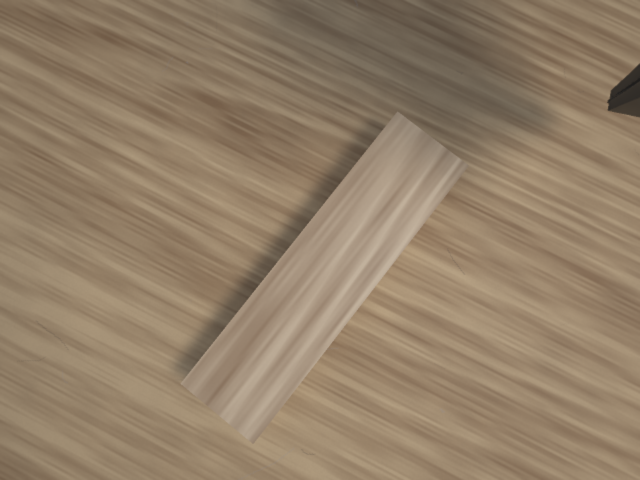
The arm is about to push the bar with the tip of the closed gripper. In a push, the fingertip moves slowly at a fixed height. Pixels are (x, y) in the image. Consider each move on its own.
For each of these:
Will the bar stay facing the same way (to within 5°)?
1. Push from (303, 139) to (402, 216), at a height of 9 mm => No.
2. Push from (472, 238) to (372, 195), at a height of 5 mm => No.
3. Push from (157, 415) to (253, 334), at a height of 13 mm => Yes.
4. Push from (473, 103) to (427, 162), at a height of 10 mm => Yes.
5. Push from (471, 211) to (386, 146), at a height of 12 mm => No.
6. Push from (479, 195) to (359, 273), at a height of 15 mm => No.
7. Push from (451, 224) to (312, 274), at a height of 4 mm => No.
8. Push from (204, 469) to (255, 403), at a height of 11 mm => Yes.
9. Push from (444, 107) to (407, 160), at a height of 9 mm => Yes.
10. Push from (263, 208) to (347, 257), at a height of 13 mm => No.
